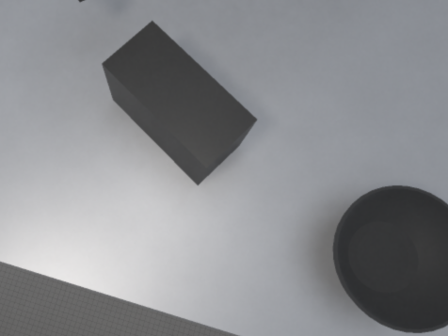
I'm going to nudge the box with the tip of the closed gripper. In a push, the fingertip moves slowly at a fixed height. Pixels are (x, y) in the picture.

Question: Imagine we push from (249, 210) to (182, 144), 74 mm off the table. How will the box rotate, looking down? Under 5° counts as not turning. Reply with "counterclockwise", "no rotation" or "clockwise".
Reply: clockwise
